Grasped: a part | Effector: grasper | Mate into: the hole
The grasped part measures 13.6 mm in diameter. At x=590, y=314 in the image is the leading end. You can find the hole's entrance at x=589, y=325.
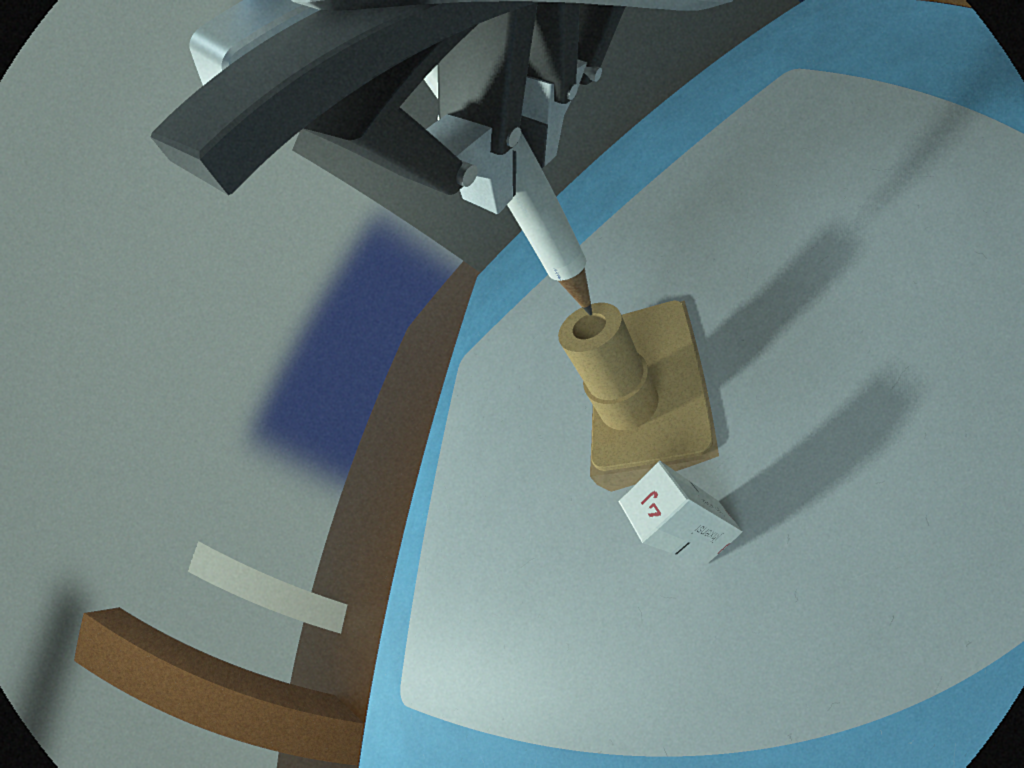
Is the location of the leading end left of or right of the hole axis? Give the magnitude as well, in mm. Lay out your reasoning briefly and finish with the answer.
Leading end at x=590, y=314, hole at x=589, y=325
Gap along the axis ≈ 4.9 mm
Pushed straight in, it lands at x=595, y=323
Its miss has a component of 7.0 px right
Scale that way ≈ 2.56 px/mm
Offset = 7.0 / 2.56 = 2.7 mm
Answer: Right, 2.7 mm
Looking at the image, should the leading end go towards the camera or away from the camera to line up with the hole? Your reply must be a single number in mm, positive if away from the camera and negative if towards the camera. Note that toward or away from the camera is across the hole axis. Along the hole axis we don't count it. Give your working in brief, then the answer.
Leading end at x=590, y=314, hole at x=589, y=325
Gap along the axis ≈ 4.9 mm
Pushed straight in, it lands at x=595, y=323
Its miss has a component of 0.7 px towards the camera
Scale that way ≈ 1.62 px/mm
Offset = 0.7 / 1.62 = 0.4 mm
Answer: 0.4
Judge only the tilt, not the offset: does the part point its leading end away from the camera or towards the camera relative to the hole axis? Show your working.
If it were straight, the part would be seen about 53° from end-on
It's seen about 46° from end-on
Its tail end leans 53 - 46 = 7° towards the camera, so its leading end points away from the camera
Answer: Away
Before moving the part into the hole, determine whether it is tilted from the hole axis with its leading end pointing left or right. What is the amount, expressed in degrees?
Left, 1°
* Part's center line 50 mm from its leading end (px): x=534, y=205
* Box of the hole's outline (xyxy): [572, 313, 605, 339]
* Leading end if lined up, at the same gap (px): x=584, y=317
